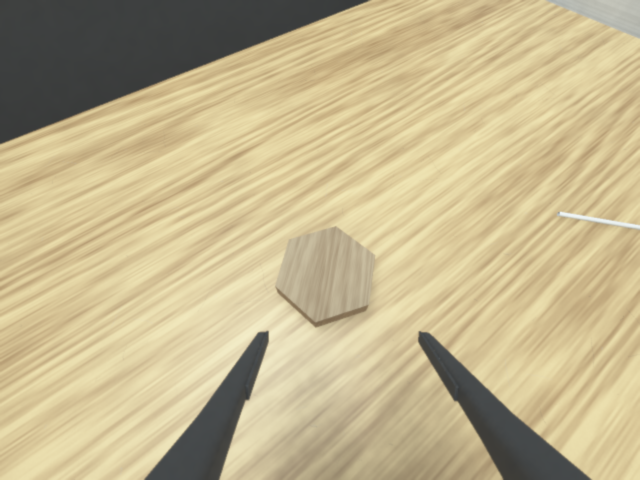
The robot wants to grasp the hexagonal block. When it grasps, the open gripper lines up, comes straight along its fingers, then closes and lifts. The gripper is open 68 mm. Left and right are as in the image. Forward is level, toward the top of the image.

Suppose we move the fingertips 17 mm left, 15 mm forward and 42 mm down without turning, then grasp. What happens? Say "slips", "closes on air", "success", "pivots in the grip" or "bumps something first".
closes on air

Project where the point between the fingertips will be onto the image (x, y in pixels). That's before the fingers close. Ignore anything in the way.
[309, 324]
